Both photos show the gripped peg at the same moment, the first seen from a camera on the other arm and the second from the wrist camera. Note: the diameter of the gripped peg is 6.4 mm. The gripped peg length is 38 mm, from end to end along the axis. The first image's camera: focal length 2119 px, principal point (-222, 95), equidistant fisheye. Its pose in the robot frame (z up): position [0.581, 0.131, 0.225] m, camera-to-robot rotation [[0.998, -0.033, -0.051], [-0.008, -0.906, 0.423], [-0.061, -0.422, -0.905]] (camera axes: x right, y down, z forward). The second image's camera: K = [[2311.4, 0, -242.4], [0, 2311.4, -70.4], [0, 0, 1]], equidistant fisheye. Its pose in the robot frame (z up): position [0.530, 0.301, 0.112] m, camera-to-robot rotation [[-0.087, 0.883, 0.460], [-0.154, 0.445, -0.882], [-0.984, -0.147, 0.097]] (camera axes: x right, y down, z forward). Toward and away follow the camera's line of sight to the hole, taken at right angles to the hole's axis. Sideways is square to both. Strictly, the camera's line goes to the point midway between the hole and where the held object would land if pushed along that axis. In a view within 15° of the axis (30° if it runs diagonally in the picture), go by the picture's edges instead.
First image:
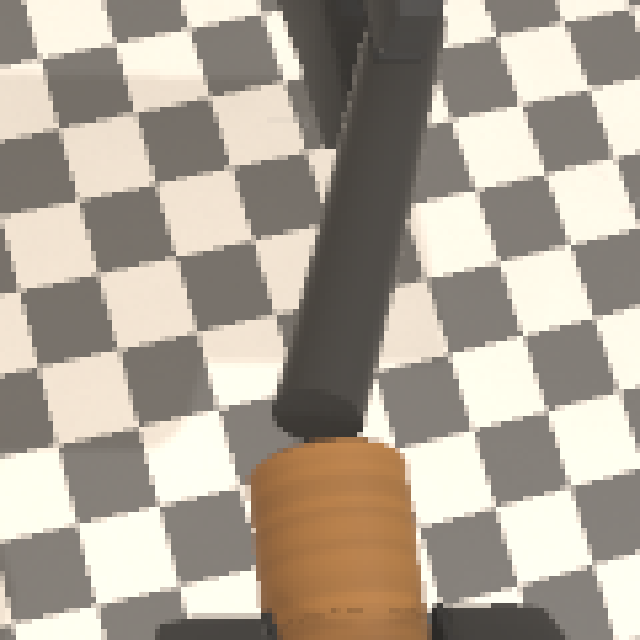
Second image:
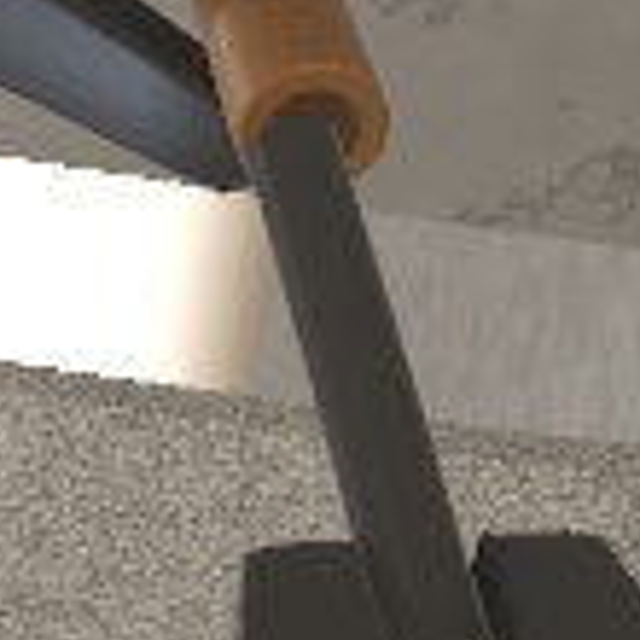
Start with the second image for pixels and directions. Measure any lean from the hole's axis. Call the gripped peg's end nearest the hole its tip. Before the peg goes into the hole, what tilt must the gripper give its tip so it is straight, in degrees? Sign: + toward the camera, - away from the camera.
-22°
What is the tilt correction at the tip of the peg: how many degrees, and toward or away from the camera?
22° away from the camera
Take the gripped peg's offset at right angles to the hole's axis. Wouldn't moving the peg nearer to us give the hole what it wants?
No
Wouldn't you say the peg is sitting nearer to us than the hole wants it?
Yes
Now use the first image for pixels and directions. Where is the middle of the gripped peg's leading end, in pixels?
(317, 417)
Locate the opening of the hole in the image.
(326, 467)
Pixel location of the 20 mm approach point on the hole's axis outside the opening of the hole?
(292, 209)
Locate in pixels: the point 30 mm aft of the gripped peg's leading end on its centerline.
(391, 98)
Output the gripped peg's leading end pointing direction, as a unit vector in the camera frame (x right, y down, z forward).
[-0.34, 0.71, -0.62]
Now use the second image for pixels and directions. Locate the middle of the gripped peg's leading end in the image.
(290, 144)
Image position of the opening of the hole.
(313, 133)
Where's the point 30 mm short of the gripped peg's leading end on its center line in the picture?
(407, 542)
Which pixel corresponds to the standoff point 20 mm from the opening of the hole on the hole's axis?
(373, 309)
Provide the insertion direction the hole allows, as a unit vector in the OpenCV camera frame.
[0.02, -0.46, 0.89]
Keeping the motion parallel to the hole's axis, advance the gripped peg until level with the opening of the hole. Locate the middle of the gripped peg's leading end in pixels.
(283, 122)
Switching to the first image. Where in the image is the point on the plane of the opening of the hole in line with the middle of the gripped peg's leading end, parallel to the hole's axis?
(322, 454)
